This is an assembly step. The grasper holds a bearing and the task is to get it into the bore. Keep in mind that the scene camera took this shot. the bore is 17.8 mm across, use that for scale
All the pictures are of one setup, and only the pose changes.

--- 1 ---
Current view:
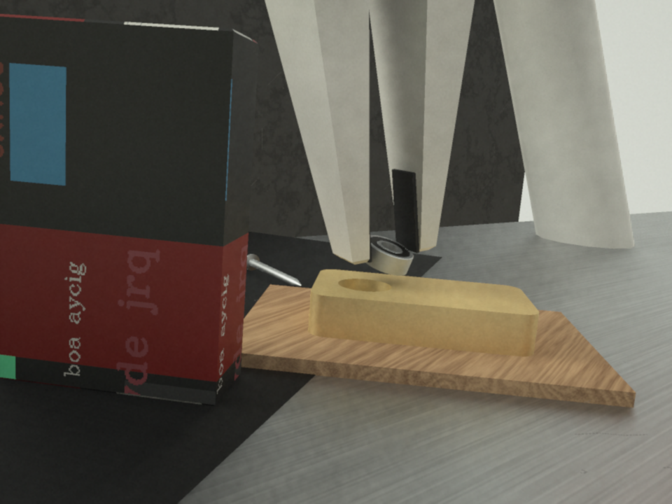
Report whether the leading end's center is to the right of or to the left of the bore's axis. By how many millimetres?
5 mm right

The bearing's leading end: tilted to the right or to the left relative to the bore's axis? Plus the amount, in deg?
16° left

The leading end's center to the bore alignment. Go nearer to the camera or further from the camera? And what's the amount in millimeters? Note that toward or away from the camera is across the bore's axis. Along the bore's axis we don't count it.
12 mm nearer

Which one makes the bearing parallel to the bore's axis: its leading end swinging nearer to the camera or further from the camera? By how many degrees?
9° nearer

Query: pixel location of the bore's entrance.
(364, 284)

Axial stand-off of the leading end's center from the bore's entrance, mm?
6 mm

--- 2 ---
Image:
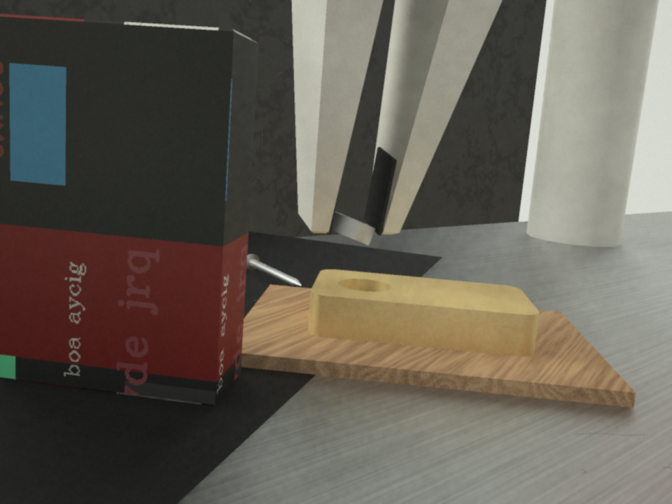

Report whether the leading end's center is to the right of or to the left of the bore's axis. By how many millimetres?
8 mm left

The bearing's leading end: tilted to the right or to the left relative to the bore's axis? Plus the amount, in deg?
18° left

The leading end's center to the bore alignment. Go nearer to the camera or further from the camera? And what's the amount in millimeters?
15 mm nearer

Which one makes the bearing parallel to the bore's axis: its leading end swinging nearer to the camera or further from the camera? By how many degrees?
9° further

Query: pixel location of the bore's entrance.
(364, 284)

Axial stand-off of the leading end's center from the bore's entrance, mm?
13 mm

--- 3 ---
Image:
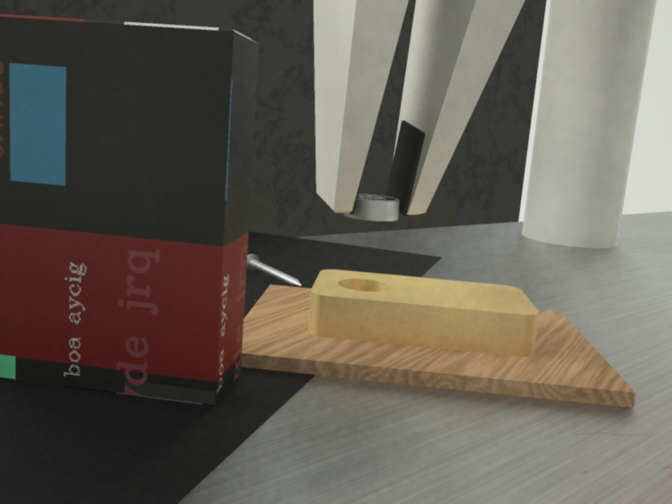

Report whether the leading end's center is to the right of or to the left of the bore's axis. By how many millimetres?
0 mm

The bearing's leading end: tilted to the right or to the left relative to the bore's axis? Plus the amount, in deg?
0°

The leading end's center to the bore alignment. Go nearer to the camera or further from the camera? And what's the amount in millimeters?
0 mm

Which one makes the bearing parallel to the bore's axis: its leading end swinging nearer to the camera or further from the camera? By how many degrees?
0°

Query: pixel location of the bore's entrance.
(364, 284)

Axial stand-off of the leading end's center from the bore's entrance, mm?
23 mm

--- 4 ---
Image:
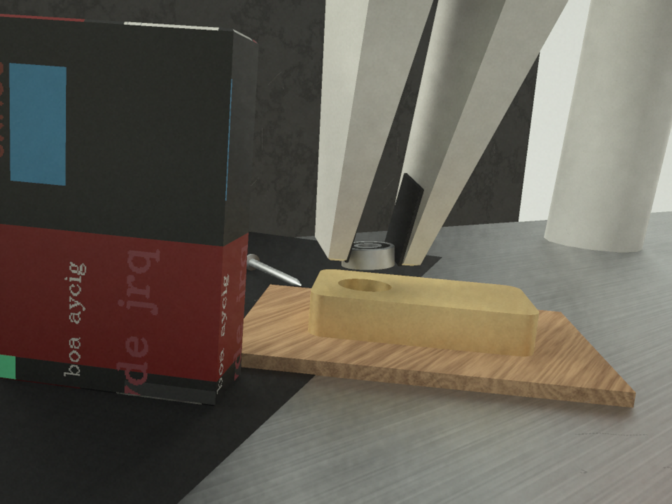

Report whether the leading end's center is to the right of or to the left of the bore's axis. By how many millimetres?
0 mm

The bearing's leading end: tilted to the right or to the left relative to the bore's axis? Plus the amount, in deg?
5° right

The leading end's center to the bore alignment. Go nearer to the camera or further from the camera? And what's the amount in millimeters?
2 mm nearer

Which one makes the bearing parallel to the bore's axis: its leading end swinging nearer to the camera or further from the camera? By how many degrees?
0°

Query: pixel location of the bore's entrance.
(364, 284)

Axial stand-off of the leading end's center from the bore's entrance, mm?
7 mm

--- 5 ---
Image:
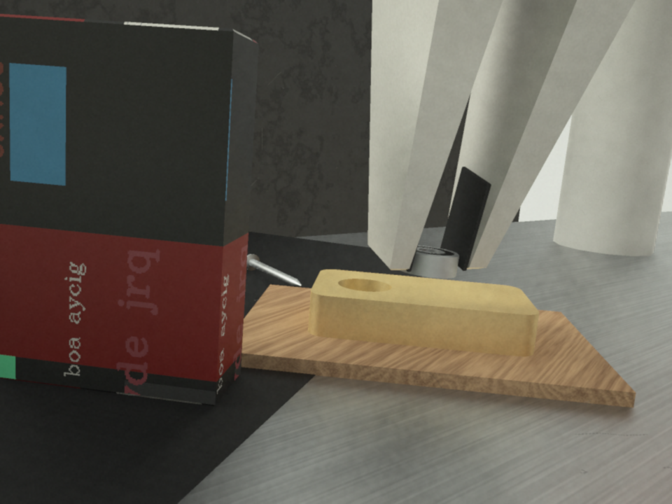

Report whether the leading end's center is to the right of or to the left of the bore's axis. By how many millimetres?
19 mm right

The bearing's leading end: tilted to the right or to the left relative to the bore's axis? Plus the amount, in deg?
2° left

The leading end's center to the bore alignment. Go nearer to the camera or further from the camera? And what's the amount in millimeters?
20 mm further

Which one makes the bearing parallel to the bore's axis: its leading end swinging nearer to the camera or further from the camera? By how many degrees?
1° further

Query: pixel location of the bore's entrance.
(364, 284)

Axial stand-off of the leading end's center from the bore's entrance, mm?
10 mm

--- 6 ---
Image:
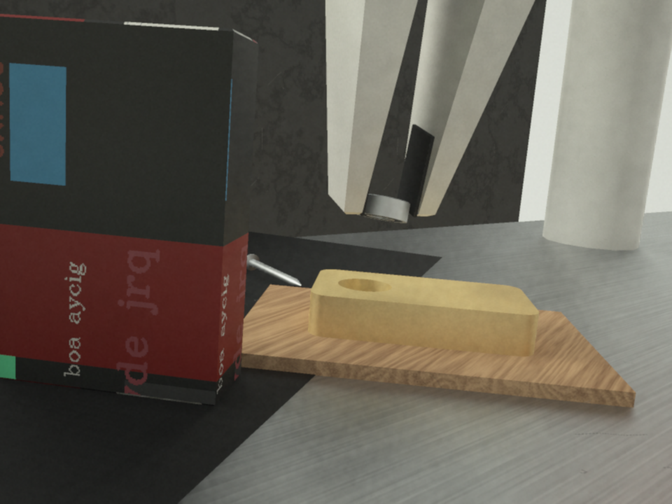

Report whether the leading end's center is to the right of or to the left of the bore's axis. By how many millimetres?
3 mm right

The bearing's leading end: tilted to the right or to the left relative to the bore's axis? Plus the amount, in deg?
6° left

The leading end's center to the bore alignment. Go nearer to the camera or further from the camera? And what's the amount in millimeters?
5 mm nearer

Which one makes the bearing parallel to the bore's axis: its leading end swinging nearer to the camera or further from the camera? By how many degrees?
12° further

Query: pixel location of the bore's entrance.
(364, 284)

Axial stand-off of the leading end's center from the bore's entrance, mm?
22 mm

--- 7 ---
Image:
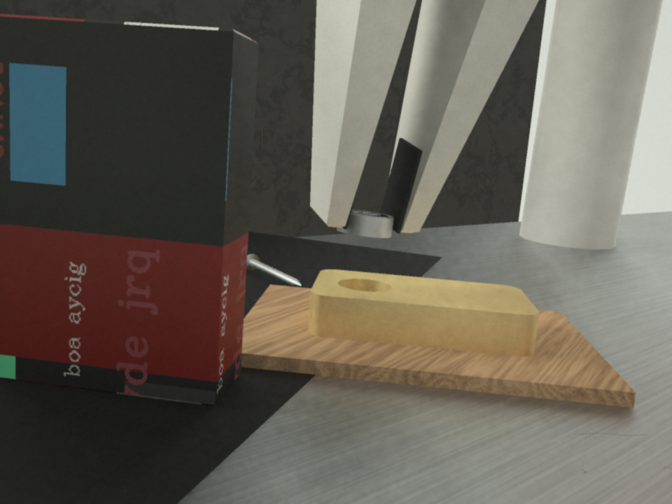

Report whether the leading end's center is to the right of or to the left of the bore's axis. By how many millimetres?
2 mm left

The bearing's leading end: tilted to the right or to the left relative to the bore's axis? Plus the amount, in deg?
3° left

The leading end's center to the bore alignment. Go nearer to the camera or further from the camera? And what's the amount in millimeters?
4 mm further

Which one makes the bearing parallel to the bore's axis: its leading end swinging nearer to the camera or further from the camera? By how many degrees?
3° further

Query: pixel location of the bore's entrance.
(364, 284)

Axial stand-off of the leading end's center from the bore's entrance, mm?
18 mm

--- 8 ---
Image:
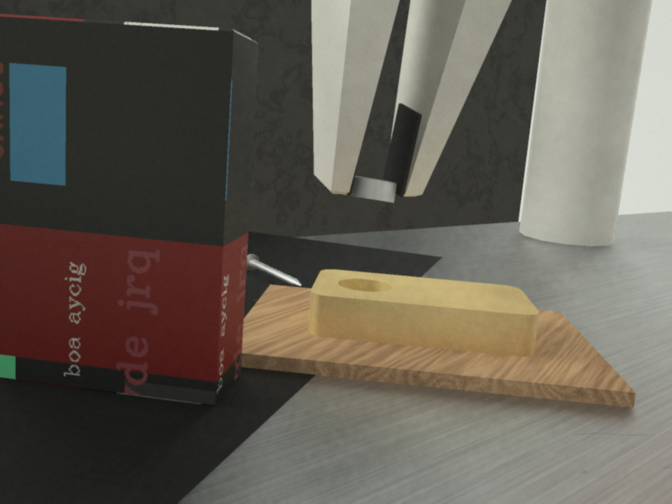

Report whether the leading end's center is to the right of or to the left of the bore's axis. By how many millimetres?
2 mm left

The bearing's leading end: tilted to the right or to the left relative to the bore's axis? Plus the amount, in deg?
4° left

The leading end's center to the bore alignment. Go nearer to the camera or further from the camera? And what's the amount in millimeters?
3 mm nearer

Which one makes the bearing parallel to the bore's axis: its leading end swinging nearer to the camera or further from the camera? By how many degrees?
6° further

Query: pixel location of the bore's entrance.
(364, 284)

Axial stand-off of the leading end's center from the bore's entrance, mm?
28 mm
